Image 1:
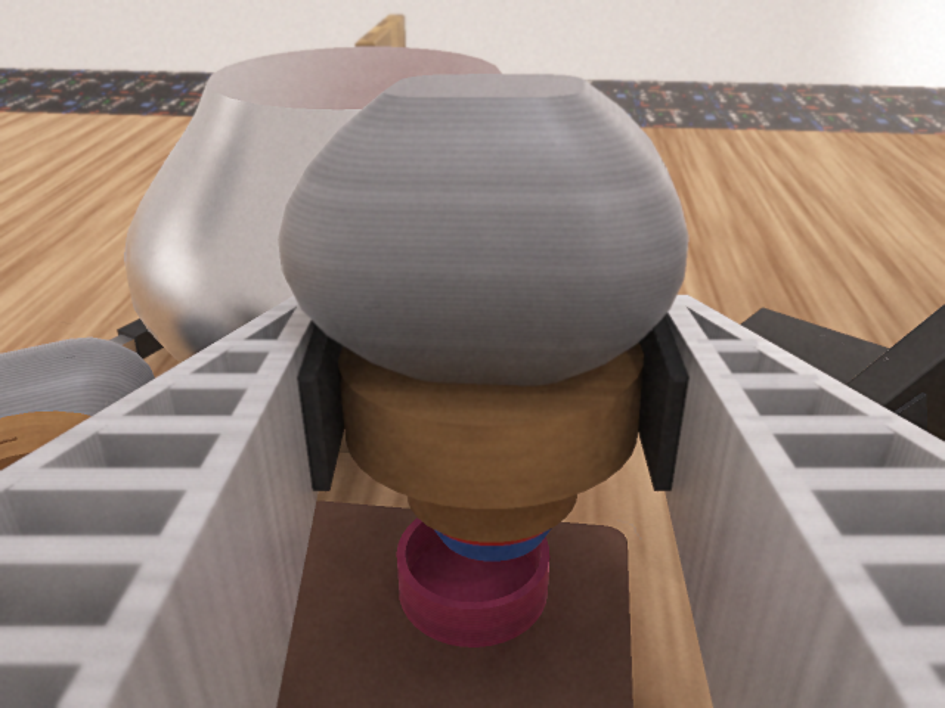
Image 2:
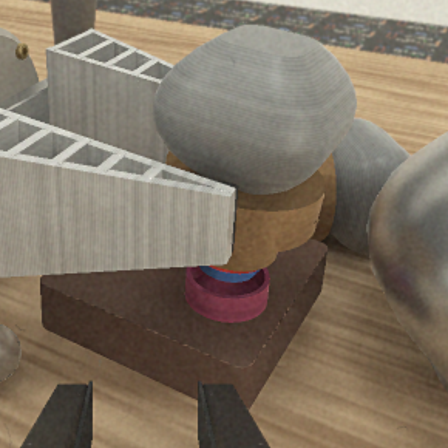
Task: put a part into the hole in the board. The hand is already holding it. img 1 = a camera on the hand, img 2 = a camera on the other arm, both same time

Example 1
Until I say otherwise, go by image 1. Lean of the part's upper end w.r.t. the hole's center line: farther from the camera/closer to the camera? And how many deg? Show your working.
If it were straight, the part would be seen about 48° from end-on
It's seen about 53° from end-on
Its upper end leans 53 - 48 = 5° farther from the camera, so its lower end points closer to the camera
Answer: farther, 5°

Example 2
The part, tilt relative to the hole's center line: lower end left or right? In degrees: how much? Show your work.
Lower end at (492, 526)
50 mm back along its center line: (488, 179)
If it were straight, that would be at (496, 190)
The difference has a component of 7.7 px left
At about 8.69 px/mm, that's 7.7 / 8.69 = 0.9 mm
Its upper end leans asin(0.9 / 50) = 1° that way, so its lower end points right
Answer: right, 1°
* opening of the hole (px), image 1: (473, 550)
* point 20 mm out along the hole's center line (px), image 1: (472, 439)
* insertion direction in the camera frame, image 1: [0.00, 0.86, 0.51]
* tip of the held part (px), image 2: (226, 264)
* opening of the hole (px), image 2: (227, 272)
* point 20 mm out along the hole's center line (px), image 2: (233, 207)
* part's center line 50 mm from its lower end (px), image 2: (261, 84)
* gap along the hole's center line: 4.5 mm
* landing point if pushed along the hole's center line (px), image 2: (225, 278)
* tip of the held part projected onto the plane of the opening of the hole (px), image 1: (492, 549)
